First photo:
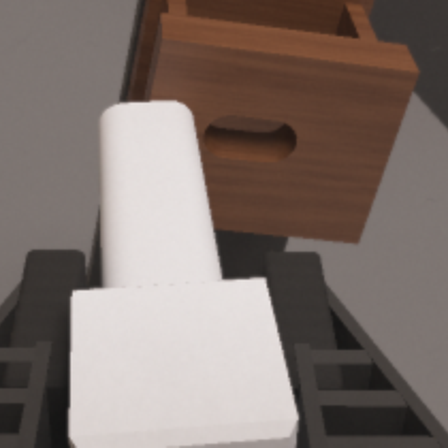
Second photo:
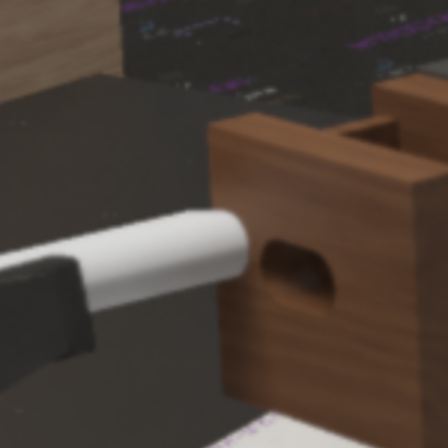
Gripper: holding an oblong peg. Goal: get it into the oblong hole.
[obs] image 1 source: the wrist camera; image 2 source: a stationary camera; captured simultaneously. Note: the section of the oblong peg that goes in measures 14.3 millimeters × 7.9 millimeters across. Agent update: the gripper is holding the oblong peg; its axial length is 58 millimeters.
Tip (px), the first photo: [146, 124]
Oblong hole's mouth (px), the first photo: [250, 139]
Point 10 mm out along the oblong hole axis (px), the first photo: [258, 184]
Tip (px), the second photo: [210, 244]
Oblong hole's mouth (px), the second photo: [297, 277]
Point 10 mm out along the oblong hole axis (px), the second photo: [229, 295]
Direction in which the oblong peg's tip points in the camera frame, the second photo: [0.78, -0.21, 0.58]
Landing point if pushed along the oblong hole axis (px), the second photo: [214, 243]
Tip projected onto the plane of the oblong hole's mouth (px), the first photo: [146, 121]

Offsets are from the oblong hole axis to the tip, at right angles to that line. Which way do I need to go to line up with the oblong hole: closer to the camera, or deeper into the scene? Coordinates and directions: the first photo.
Deeper into the scene.

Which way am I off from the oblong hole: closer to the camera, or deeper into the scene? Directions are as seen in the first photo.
Closer to the camera.

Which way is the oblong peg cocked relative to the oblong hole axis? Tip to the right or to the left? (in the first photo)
Left

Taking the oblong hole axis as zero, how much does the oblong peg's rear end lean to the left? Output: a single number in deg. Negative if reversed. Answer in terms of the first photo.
-3

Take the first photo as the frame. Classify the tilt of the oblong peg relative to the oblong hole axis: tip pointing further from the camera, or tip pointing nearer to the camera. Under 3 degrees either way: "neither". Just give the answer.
neither

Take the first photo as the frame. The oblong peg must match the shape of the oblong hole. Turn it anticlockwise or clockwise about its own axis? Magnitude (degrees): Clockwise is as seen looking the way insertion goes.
10 degrees clockwise

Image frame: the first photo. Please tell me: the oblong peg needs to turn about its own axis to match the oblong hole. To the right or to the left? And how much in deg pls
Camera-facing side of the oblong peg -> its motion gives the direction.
10 degrees right

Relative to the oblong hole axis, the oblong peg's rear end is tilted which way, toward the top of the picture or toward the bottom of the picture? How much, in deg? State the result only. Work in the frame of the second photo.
1 degree up
